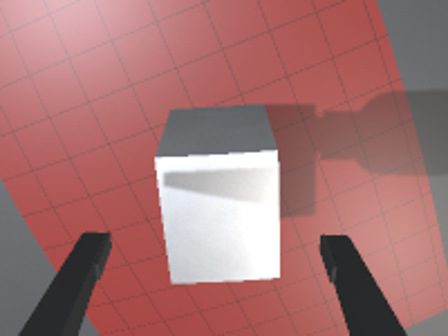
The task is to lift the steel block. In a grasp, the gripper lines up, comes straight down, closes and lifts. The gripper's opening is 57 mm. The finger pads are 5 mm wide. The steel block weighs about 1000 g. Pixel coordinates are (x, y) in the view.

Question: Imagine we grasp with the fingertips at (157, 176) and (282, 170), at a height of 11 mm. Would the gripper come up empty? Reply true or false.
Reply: false
